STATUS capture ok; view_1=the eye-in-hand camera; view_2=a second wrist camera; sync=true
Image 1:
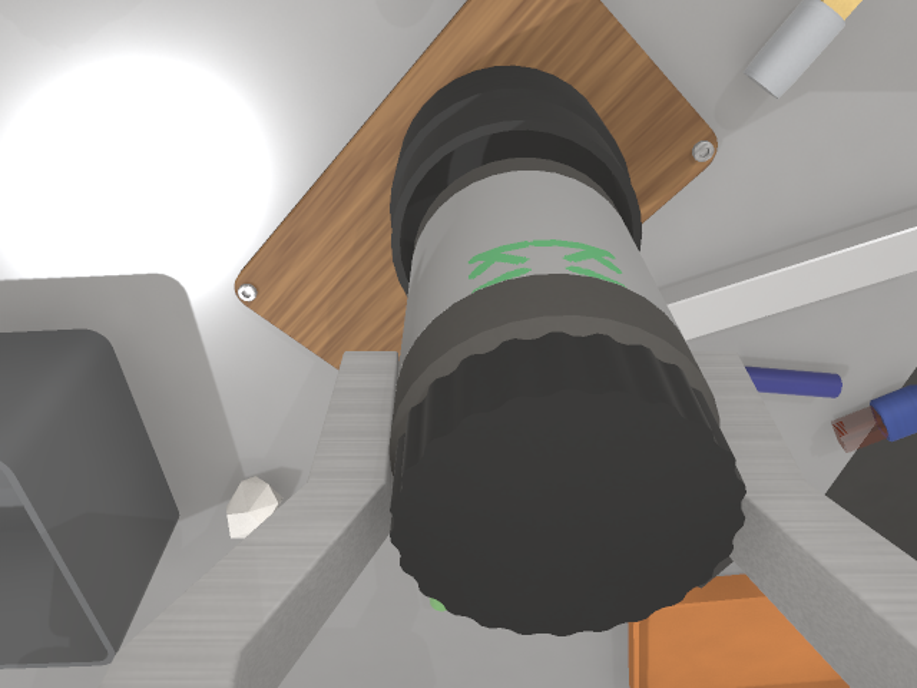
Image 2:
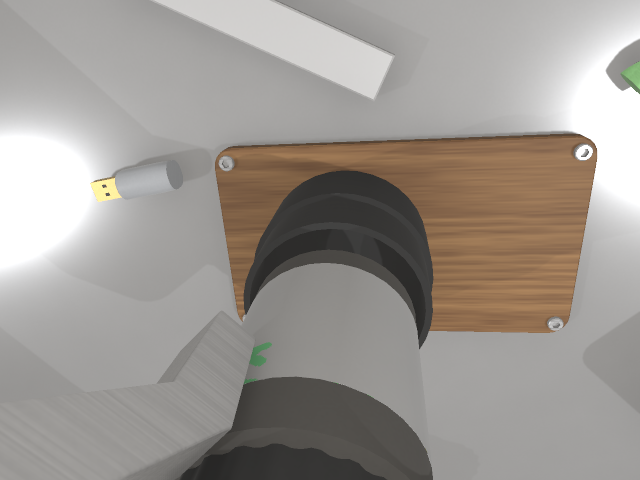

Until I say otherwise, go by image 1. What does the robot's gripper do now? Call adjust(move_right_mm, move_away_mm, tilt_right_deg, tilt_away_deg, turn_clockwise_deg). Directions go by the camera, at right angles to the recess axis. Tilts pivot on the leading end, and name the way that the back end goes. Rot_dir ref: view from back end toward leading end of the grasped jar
adjust(-0.2, -0.2, 0, 0, 0)
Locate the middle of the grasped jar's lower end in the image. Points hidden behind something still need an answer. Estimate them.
[518, 258]
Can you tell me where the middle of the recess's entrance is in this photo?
[515, 247]
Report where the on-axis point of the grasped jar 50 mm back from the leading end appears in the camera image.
[541, 390]
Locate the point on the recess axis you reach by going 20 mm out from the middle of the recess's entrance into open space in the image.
[522, 287]
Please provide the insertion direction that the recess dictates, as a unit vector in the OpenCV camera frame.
[0.00, -0.55, 0.84]
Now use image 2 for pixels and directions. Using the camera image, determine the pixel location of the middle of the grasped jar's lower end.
[333, 319]
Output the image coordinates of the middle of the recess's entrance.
[335, 310]
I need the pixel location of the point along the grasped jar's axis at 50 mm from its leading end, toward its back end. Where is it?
[309, 457]
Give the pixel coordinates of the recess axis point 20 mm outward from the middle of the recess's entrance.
[329, 349]
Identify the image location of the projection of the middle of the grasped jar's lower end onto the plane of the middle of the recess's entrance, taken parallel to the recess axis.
[335, 309]
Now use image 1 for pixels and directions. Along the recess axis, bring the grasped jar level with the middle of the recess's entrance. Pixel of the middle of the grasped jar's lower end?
[517, 247]
